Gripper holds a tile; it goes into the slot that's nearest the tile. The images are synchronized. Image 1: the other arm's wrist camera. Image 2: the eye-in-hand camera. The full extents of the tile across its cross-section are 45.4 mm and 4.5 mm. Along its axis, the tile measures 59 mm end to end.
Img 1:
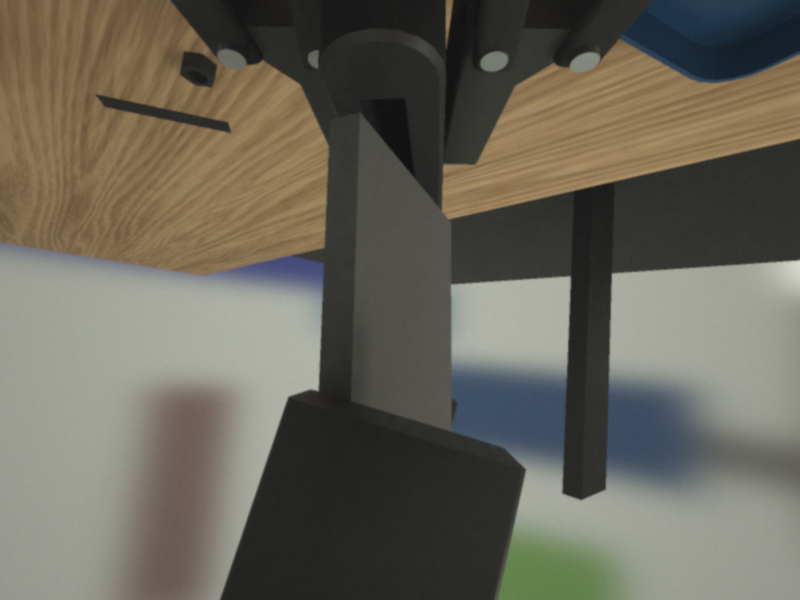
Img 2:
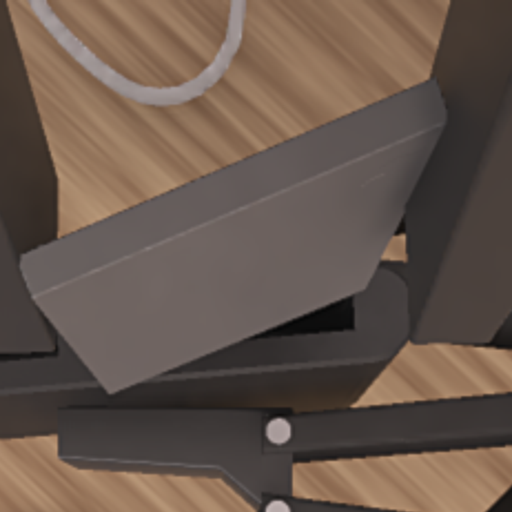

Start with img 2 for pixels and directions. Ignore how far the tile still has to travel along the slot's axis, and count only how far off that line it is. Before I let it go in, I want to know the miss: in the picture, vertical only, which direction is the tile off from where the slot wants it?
Down
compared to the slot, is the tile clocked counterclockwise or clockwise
counterclockwise
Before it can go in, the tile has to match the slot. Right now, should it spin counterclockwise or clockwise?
clockwise
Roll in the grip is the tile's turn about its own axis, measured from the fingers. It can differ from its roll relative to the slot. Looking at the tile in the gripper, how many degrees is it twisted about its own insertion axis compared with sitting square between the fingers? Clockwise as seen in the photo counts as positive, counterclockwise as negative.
-21°
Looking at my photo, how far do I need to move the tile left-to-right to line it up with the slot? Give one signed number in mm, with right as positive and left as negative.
-2.9 mm
